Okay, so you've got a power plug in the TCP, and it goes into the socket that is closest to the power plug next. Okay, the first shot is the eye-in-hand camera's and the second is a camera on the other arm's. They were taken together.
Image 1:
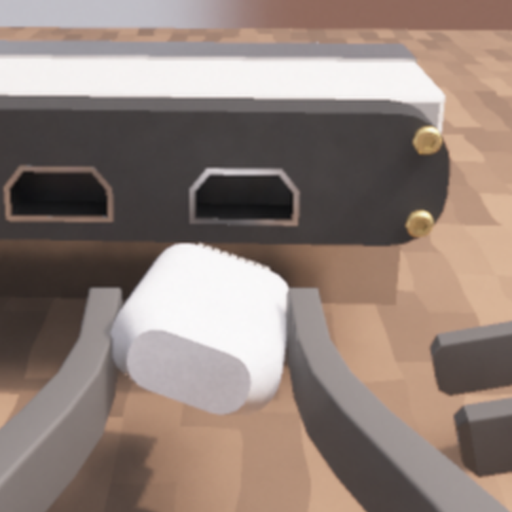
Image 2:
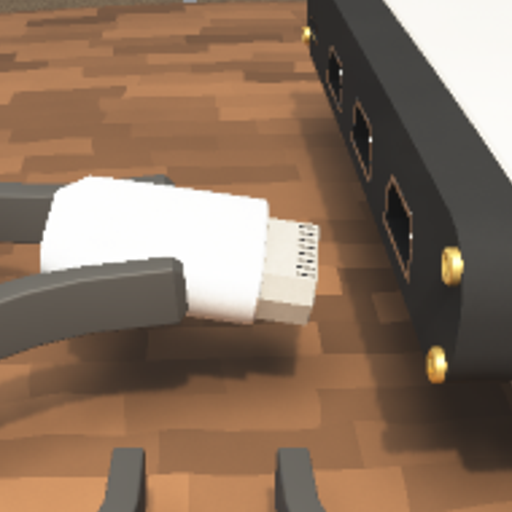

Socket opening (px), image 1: (243, 197)
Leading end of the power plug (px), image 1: (226, 277)
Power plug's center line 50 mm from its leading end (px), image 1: (190, 367)
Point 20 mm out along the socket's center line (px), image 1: (244, 231)
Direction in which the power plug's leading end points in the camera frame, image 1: [0.14, -0.22, 0.97]
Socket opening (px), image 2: (398, 222)
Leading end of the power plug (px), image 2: (313, 269)
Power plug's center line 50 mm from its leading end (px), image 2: (58, 233)
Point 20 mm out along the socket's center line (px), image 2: (292, 223)
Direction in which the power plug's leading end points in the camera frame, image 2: [0.99, 0.14, 0.03]
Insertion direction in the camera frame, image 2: [1.00, -0.03, 0.01]
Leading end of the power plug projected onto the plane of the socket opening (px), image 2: (389, 267)
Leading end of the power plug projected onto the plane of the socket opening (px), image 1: (227, 249)
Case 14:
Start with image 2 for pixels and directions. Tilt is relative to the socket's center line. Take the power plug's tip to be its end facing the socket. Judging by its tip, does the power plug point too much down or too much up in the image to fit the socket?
down
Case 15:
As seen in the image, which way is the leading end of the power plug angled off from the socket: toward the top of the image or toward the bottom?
bottom
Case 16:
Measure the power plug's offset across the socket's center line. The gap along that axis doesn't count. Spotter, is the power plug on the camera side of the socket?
No
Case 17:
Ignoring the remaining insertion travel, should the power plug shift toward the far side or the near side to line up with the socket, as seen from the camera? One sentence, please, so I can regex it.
It should shift toward the near side.
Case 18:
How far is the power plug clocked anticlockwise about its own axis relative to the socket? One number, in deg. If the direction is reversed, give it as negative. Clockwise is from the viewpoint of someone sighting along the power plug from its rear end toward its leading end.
-17.1
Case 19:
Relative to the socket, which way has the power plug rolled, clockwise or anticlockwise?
Clockwise
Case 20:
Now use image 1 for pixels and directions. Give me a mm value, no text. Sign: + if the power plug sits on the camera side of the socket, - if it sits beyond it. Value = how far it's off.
-12
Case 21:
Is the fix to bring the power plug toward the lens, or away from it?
Toward the lens, 12 mm.
